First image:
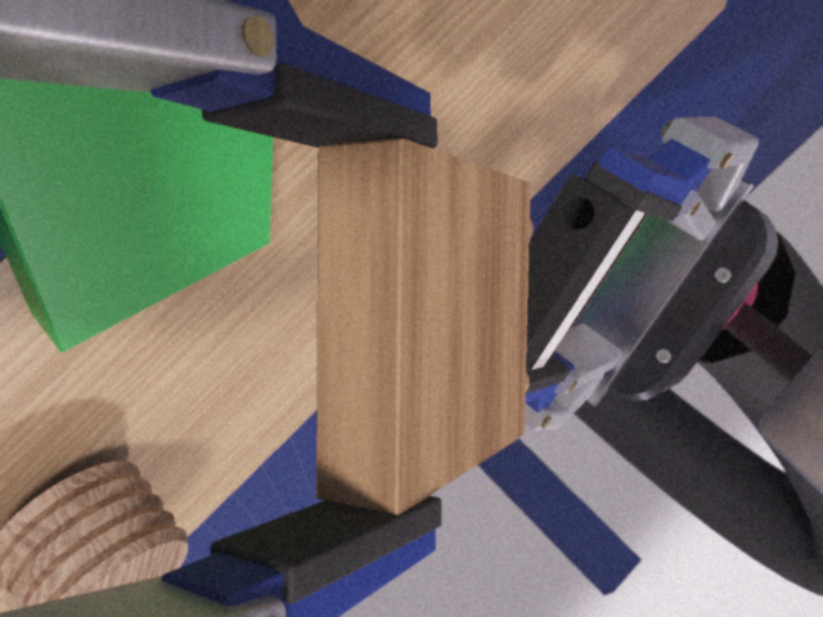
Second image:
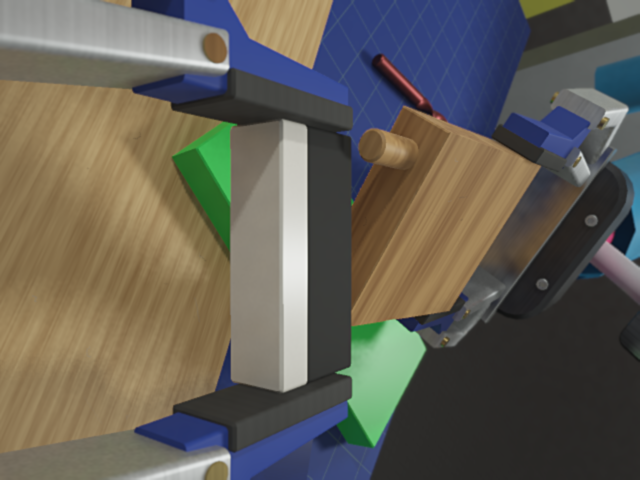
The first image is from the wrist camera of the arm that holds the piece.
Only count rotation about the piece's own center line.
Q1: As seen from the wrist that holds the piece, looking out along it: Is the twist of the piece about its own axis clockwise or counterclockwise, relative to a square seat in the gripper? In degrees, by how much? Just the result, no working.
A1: Clockwise, 2°
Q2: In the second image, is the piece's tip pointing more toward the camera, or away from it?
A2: Toward
